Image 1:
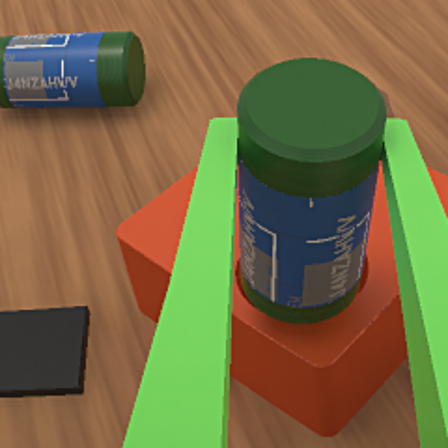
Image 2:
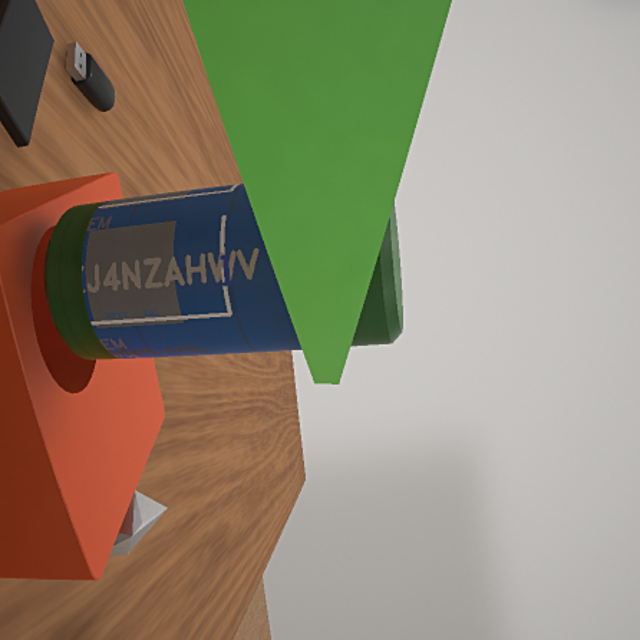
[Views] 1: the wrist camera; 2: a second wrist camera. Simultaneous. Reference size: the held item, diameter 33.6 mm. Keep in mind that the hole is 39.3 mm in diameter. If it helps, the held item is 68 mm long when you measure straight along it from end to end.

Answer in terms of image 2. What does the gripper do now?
Swing the held item's tail end 8° away from the camera, pivoting on its leading end. Move the held item 6 mm down in the image and 8 mm away from the camera. Then slide it straight in.
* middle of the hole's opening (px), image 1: (301, 268)
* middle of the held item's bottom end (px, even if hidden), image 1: (300, 277)
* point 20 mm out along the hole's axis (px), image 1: (297, 221)
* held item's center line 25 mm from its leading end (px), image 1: (304, 222)
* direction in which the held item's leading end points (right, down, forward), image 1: [-0.02, 0.78, 0.63]
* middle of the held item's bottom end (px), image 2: (80, 282)
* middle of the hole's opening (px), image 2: (68, 309)
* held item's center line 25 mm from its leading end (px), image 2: (185, 273)
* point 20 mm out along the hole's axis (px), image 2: (148, 299)
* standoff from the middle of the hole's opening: 7 mm
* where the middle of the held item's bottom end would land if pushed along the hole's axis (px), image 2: (52, 286)
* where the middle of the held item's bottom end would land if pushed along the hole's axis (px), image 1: (301, 293)
